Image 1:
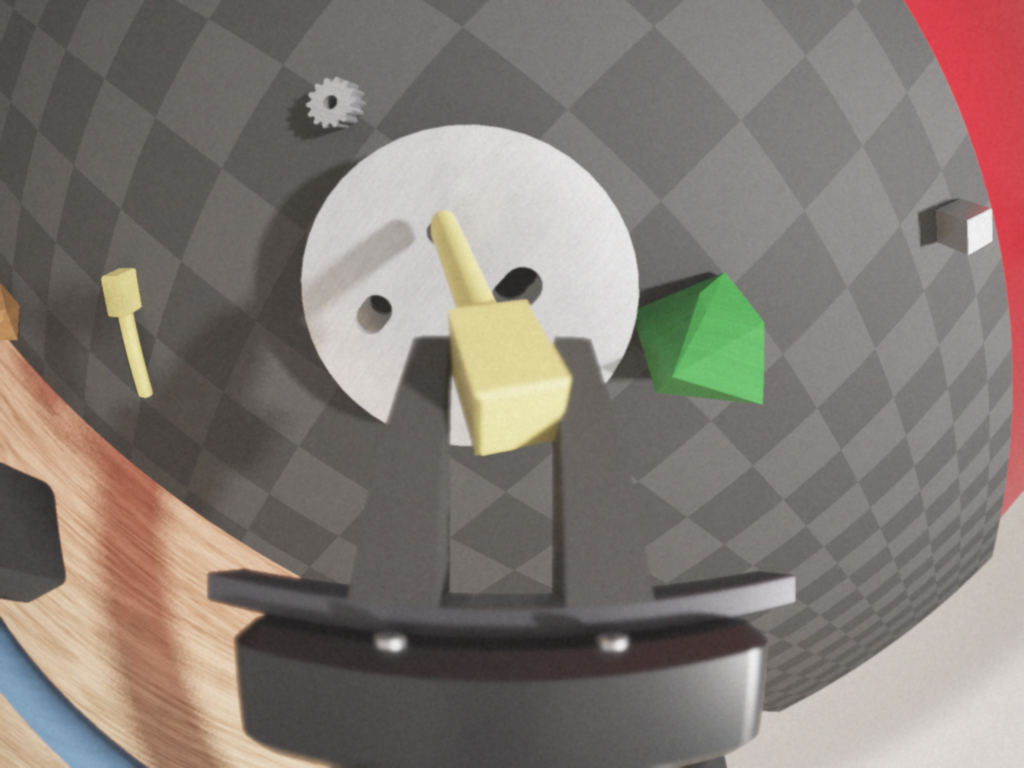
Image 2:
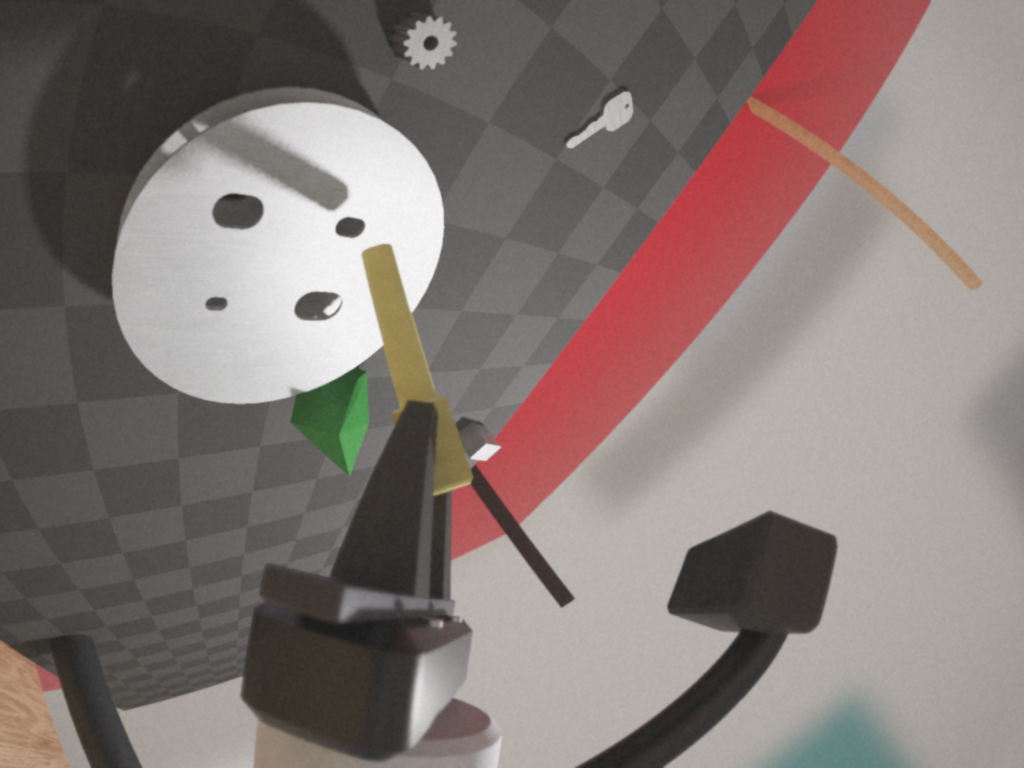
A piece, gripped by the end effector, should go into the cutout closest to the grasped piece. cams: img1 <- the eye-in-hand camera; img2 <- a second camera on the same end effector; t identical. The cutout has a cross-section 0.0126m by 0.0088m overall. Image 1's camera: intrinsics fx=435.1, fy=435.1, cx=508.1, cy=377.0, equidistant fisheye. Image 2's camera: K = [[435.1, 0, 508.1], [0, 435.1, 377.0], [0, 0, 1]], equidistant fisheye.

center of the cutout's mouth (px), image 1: [440, 229]
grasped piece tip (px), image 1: [443, 226]
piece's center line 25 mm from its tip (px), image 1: [457, 263]
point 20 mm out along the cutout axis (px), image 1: [431, 240]
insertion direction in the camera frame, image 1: [-0.01, -0.48, 0.88]
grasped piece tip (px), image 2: [376, 251]
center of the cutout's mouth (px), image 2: [350, 227]
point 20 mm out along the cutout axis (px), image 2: [370, 256]
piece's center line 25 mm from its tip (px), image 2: [393, 314]
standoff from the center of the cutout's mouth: 15.2 mm
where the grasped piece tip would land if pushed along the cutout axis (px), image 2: [361, 229]
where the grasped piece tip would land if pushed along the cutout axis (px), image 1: [449, 219]

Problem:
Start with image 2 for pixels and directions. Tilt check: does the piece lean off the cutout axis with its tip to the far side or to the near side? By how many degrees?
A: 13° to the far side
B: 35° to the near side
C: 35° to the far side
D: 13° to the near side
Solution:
D

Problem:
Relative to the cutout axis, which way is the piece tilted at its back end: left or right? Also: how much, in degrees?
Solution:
18° left

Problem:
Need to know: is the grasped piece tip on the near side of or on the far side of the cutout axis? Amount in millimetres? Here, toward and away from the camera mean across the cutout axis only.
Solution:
3.7 mm to the far side

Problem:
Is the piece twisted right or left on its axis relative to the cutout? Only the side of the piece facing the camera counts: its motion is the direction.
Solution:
left

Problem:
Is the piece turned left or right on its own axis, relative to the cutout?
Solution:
left

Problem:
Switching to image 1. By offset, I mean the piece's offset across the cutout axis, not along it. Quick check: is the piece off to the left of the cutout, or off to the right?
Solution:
It's off to the right.

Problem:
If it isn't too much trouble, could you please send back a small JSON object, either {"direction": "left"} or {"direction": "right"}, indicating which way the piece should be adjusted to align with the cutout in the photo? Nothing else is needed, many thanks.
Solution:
{"direction": "left"}
